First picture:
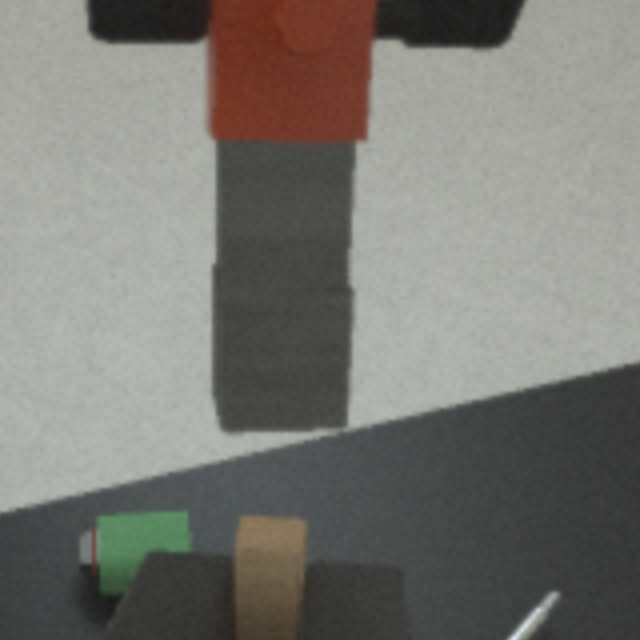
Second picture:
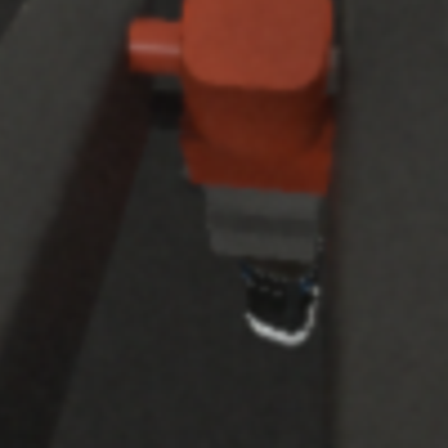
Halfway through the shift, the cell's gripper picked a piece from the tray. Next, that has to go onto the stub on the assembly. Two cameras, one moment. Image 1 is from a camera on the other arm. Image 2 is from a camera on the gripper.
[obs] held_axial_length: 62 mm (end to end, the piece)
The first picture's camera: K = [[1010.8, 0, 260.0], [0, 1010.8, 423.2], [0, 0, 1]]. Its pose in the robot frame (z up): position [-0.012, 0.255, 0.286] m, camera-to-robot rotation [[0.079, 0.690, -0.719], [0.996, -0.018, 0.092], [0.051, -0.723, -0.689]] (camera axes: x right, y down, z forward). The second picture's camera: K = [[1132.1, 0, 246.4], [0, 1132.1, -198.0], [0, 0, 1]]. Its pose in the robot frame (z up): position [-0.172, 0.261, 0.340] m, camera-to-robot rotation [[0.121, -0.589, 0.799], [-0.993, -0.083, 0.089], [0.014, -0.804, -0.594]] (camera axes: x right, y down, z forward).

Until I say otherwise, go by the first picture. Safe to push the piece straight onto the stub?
No. Twist the piece 12° clockwise, as seen from its tail end. Shift the piece 5.9 mm closer to the camera. Then slide it straight on.
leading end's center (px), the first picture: (276, 409)
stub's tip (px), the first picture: (271, 533)
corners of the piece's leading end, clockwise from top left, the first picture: (210, 389), (326, 386), (349, 431), (220, 434)
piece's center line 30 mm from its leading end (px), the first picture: (284, 106)
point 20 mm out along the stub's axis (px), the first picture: (276, 346)
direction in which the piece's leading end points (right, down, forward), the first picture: [-0.02, 0.93, 0.38]
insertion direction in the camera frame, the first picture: [-0.02, 0.93, 0.38]
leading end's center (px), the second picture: (267, 204)
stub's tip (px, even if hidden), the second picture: (279, 180)
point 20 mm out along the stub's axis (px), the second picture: (278, 139)
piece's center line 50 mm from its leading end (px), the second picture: (258, 74)
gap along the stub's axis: 11.3 mm
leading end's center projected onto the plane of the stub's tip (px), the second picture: (268, 223)
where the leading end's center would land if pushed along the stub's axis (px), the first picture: (274, 507)
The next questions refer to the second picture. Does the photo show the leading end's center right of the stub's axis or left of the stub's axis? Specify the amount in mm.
left, 1.6 mm
